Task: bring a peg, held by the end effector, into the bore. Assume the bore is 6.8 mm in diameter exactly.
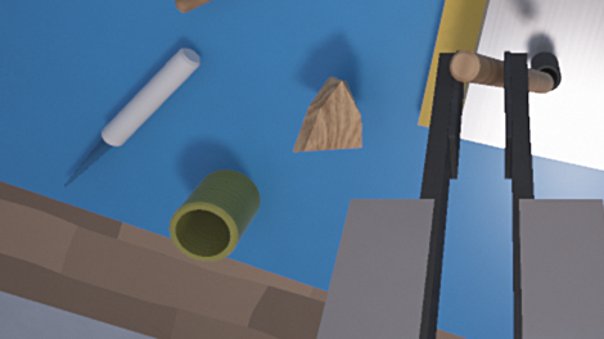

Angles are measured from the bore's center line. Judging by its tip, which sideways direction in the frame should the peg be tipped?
Left
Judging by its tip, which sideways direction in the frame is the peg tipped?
Right
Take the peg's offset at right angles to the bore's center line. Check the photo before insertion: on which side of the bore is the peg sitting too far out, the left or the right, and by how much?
The left, 1.2 mm
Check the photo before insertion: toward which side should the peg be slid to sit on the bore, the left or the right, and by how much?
The right, 1.2 mm
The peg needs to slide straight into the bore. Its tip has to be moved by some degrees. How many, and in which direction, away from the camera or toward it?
26 degrees, toward the camera.
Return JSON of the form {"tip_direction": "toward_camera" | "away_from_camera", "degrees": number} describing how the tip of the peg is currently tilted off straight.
{"tip_direction": "away_from_camera", "degrees": 26}
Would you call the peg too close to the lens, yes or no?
Yes
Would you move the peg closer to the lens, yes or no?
No
